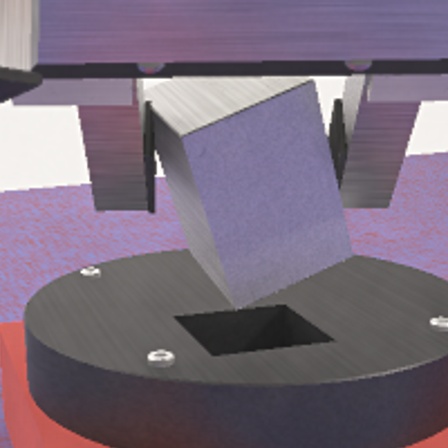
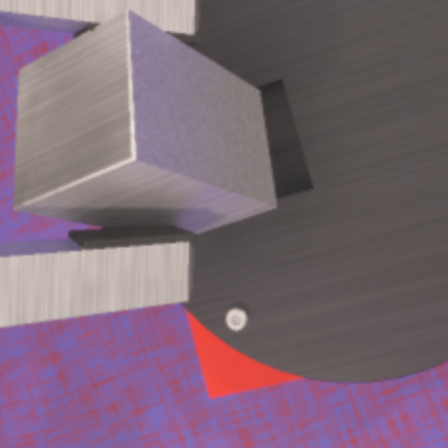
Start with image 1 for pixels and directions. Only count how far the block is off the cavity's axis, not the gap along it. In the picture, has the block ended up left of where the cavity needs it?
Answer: No
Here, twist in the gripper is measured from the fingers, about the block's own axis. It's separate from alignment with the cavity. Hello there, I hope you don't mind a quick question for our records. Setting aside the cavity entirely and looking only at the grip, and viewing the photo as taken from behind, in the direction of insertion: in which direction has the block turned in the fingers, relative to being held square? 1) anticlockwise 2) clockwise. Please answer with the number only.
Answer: 1
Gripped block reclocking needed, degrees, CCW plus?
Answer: -21°
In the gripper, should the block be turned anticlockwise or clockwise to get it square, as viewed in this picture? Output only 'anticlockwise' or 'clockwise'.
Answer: clockwise
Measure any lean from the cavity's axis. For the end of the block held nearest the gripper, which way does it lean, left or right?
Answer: left
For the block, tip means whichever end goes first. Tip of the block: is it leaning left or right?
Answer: Right.
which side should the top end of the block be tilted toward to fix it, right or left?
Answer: right
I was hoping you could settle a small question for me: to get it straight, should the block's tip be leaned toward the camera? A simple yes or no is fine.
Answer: Yes
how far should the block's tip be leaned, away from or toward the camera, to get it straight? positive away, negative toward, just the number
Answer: -20°
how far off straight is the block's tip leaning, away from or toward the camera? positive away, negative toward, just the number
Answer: +20°
